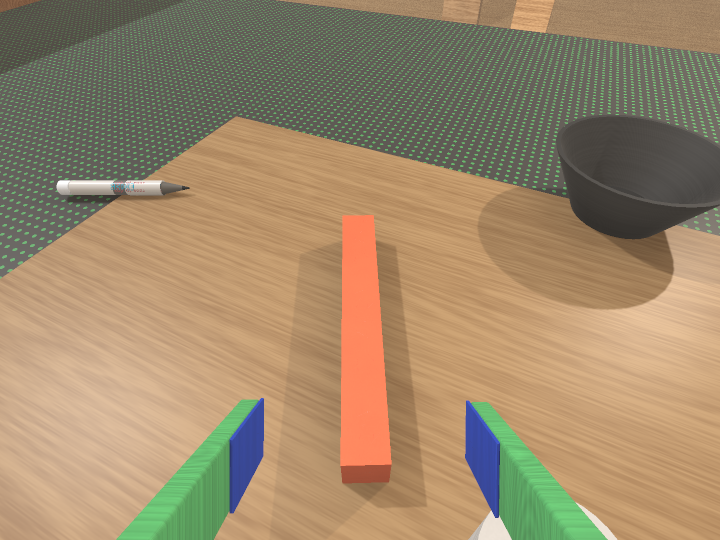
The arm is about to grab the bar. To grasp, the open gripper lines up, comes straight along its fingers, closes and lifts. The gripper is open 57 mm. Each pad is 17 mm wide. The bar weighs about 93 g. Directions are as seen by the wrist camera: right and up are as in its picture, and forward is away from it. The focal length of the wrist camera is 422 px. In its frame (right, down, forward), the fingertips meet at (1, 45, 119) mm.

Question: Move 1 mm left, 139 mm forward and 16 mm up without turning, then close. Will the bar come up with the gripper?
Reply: Yes.

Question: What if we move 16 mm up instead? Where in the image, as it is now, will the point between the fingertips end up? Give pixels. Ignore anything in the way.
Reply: (364, 371)

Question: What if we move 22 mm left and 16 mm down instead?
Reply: (285, 483)

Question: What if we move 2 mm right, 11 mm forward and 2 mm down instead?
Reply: (370, 422)

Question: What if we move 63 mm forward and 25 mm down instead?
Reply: (362, 431)
